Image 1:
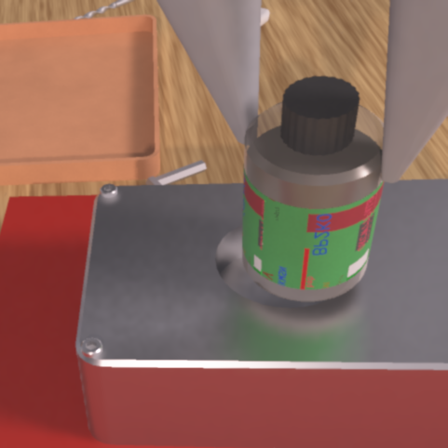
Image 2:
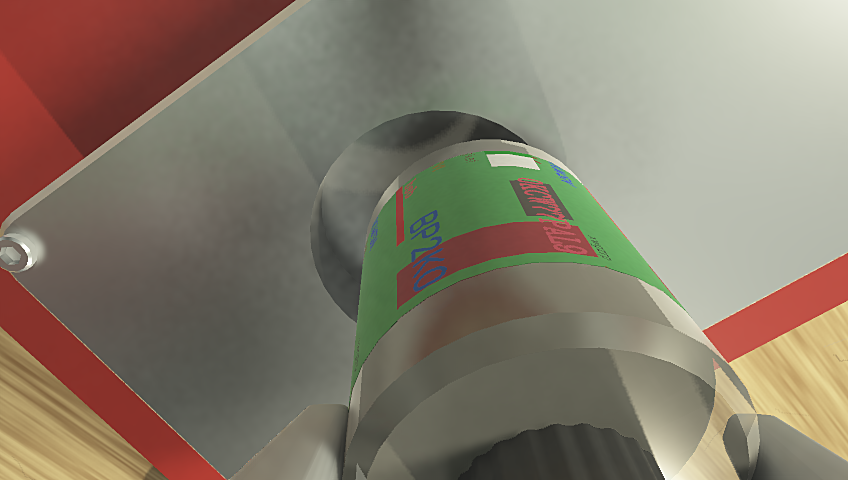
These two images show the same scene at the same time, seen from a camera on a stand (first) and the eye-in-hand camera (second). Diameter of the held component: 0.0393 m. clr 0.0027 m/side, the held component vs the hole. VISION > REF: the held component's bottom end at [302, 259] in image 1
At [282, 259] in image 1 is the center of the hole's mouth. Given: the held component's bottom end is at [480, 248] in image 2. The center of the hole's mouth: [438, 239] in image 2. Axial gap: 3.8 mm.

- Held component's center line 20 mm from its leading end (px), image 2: [499, 313]
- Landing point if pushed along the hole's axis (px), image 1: [301, 268]
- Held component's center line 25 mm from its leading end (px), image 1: [309, 203]
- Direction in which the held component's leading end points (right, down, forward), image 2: [-0.04, -0.45, 0.89]
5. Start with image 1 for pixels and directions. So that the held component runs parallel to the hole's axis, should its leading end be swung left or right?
Left
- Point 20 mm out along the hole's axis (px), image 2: [447, 289]
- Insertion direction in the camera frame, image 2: [-0.04, -0.38, 0.92]
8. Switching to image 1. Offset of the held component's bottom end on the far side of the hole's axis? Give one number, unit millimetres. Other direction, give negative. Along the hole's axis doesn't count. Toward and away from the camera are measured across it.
-2.9
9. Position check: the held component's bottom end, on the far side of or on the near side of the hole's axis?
Near side
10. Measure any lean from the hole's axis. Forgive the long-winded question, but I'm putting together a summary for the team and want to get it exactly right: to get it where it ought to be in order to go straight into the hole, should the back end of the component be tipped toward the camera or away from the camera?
Away
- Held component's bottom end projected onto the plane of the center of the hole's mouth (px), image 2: [477, 239]
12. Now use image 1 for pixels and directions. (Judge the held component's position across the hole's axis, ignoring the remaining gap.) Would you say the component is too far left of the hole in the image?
No
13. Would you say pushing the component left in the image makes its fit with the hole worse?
No
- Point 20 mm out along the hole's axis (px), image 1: [288, 213]
